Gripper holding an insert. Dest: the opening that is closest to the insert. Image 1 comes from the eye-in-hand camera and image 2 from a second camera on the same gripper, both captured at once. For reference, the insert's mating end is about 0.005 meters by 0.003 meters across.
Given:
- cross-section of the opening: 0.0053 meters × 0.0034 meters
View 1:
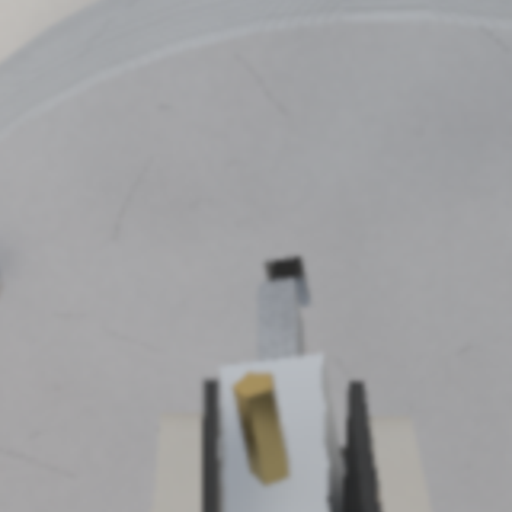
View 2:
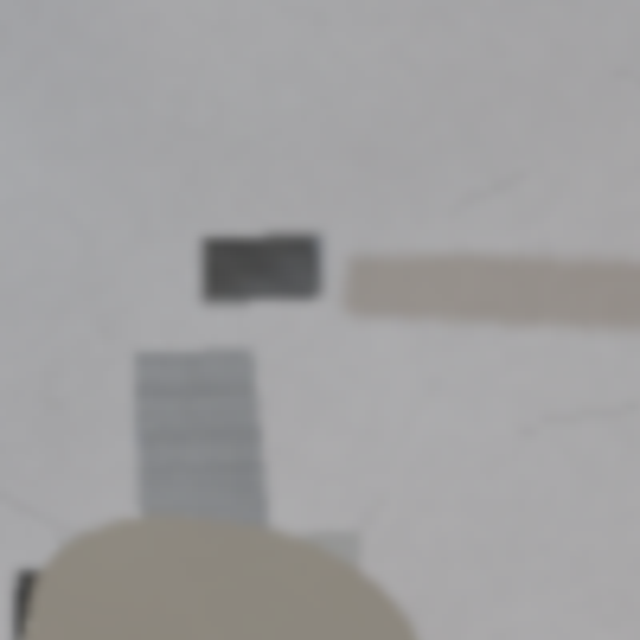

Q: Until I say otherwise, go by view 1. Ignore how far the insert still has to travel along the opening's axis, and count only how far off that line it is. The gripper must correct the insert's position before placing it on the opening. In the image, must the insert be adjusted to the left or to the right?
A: To the right

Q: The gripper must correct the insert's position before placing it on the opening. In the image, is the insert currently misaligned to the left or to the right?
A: To the left

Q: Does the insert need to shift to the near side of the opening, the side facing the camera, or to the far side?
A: far

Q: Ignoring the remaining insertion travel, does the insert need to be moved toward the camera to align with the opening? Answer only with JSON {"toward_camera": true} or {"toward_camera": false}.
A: {"toward_camera": false}
